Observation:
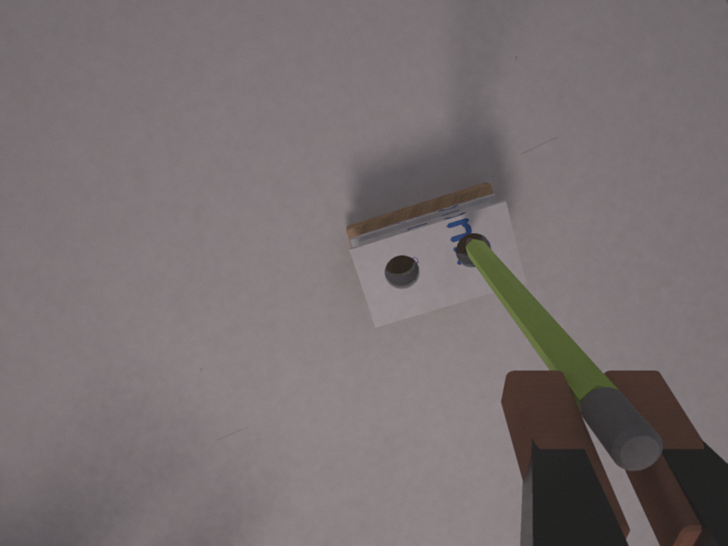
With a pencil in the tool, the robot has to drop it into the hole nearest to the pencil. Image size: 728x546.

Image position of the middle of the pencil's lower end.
[467, 238]

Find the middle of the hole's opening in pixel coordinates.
[473, 250]

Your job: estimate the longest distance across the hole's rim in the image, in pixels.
35 px

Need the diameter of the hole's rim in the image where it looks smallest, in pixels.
33 px

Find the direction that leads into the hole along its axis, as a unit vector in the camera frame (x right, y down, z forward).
[0.00, -0.28, 0.96]

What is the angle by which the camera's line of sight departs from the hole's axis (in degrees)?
18°

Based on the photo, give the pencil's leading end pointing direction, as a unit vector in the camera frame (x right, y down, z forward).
[0.00, -0.28, 0.96]

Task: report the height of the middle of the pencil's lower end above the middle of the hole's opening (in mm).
1.9 mm

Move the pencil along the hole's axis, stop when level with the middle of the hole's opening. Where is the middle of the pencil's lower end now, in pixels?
[466, 237]

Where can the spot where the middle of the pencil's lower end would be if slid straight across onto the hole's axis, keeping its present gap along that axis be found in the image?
[474, 251]

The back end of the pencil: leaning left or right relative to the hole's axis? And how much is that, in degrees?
0°

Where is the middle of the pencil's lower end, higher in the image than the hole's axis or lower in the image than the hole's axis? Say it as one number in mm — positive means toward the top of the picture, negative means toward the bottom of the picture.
5.3

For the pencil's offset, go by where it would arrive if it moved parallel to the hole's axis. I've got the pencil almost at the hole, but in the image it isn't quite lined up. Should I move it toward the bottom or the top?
bottom

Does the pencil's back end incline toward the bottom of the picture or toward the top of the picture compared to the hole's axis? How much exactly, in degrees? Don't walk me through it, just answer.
0°
